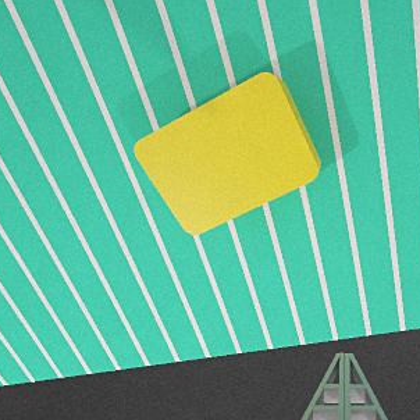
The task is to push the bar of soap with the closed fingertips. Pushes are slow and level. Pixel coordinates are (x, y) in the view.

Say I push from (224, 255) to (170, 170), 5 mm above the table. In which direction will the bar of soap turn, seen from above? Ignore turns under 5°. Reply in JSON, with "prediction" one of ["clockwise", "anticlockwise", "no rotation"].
{"prediction": "clockwise"}
